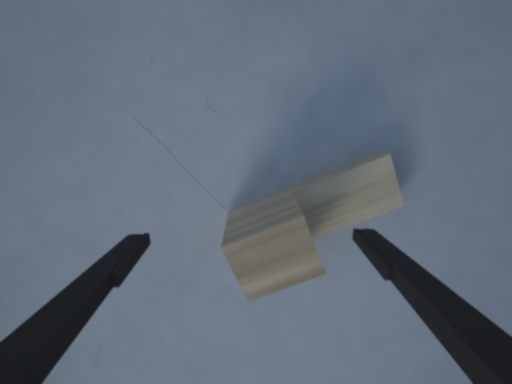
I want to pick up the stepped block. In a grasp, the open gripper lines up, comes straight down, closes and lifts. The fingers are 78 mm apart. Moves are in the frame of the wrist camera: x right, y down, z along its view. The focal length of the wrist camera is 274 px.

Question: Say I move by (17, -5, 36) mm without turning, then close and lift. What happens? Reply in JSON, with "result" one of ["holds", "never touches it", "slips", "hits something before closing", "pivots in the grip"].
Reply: {"result": "slips"}

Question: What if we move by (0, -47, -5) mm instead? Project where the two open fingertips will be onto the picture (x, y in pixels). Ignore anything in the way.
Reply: (145, 111) and (356, 108)

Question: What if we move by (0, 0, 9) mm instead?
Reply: (158, 234) and (344, 230)

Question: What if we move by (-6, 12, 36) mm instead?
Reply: (165, 249) and (315, 245)
